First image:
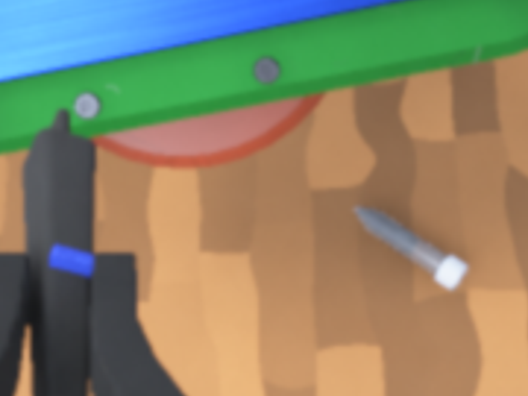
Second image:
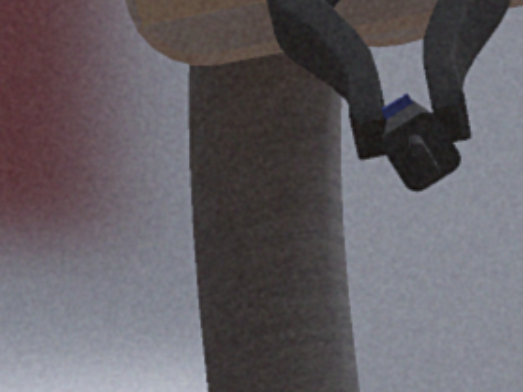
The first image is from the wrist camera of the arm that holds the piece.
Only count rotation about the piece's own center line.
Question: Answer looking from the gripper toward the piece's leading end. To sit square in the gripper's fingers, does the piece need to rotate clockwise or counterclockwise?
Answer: counterclockwise
